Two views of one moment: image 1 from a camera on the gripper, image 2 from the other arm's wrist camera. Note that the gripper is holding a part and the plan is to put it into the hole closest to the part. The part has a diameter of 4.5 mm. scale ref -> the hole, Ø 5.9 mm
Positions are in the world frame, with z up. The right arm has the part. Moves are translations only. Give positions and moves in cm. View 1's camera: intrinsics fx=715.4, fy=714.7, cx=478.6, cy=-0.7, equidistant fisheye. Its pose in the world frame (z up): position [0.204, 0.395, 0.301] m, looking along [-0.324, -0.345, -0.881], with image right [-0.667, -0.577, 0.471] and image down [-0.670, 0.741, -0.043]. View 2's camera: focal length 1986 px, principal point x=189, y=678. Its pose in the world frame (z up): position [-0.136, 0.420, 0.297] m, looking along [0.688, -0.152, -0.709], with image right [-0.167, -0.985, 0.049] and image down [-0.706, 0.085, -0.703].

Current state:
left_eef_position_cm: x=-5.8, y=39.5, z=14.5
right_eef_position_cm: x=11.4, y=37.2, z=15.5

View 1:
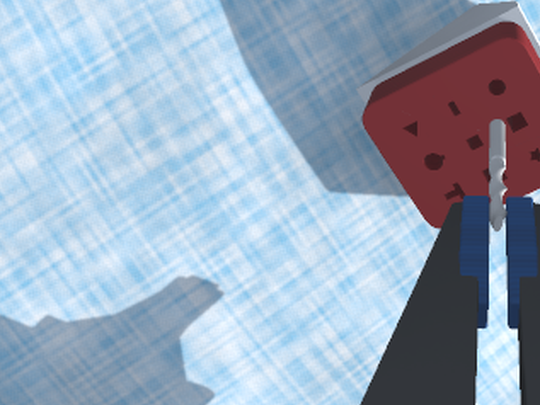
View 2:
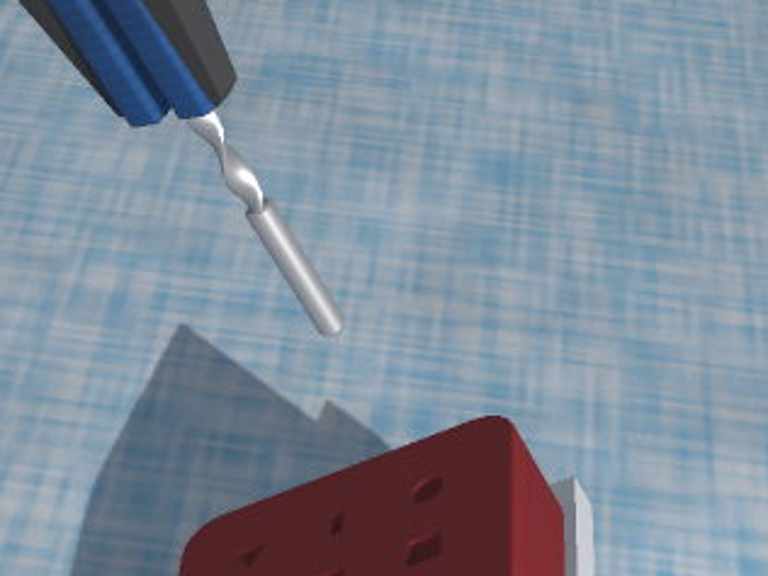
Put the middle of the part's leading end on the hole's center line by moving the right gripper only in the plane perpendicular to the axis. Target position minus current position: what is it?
x=-0.1, y=0.1, z=0.0

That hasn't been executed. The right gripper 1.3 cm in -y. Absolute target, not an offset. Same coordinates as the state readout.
x=11.4, y=35.9, z=15.5
